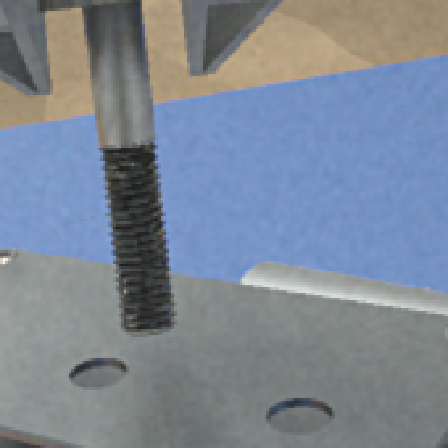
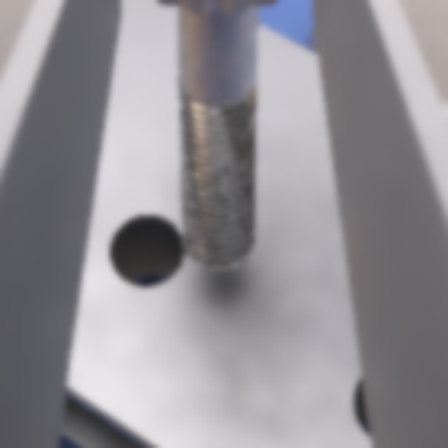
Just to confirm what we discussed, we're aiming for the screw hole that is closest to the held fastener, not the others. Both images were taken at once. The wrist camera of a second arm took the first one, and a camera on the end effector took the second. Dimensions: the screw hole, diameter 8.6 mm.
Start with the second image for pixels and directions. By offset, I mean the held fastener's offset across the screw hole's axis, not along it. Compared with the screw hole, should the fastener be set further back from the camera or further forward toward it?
Further back
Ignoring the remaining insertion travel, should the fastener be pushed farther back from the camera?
Yes.
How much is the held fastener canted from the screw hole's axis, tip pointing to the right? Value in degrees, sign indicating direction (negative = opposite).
-1
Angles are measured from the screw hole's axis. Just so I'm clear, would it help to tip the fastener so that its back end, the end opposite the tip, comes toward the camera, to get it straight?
Yes
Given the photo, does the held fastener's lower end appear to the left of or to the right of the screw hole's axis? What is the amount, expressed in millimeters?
right, 7.9 mm
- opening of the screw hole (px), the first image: x=98, y=372
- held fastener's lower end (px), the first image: x=148, y=327
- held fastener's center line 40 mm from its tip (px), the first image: x=114, y=31
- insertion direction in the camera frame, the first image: [0.14, 0.86, 0.49]
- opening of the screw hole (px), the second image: x=147, y=250
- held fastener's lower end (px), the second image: x=218, y=240
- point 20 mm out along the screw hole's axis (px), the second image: x=139, y=166
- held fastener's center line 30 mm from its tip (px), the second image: x=217, y=45
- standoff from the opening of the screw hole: 7.8 mm
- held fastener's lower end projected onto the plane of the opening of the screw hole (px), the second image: x=218, y=271
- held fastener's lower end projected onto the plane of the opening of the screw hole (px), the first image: x=154, y=375
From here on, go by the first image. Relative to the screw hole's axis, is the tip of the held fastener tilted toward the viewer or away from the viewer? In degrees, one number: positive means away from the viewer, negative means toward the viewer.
-12
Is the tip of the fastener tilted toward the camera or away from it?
toward
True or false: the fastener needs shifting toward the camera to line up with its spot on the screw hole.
False
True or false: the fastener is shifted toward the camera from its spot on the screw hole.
True
